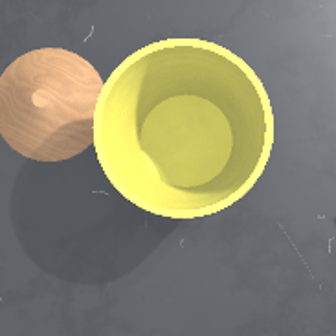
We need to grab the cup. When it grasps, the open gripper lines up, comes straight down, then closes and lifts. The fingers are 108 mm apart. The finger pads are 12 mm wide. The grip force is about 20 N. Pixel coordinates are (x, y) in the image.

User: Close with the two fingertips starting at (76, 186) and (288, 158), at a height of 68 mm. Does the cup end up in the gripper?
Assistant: Yes.
